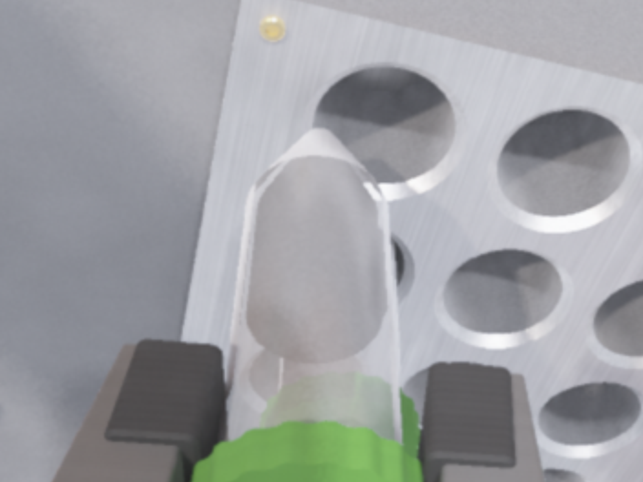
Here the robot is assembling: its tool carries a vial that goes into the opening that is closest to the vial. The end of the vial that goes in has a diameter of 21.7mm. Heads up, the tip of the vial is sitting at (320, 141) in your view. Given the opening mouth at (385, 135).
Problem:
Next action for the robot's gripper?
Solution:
Shift the vial 11.2 mm right and 3.1 mm farther from the camera. Then guide it straight in.
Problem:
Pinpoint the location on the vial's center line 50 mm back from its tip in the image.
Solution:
(313, 358)
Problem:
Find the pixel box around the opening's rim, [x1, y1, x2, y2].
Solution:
[312, 73, 456, 191]
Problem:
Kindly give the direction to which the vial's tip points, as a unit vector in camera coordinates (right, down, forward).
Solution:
[-0.10, -0.66, 0.74]
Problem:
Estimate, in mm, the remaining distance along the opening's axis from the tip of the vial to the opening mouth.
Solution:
6.6 mm
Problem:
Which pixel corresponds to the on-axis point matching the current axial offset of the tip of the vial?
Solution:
(386, 157)
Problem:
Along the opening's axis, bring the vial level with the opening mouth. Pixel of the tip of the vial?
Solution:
(320, 119)
